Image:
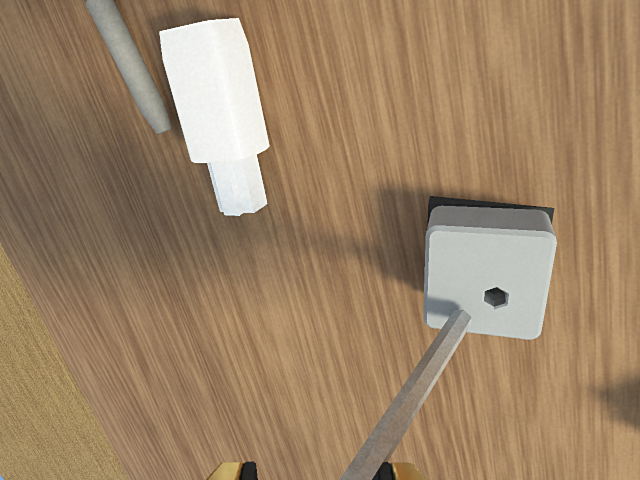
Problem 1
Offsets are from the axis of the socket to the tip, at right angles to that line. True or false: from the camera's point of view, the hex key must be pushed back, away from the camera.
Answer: False

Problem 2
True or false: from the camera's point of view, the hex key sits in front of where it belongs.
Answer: False

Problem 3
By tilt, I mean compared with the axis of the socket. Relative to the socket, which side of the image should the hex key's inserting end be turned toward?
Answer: Left

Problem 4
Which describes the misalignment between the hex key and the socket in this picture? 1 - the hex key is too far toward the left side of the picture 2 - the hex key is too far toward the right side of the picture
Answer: 1

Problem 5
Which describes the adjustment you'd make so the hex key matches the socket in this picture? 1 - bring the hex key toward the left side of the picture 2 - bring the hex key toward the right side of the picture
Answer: 2

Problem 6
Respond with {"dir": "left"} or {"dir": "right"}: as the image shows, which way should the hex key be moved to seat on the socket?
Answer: {"dir": "right"}
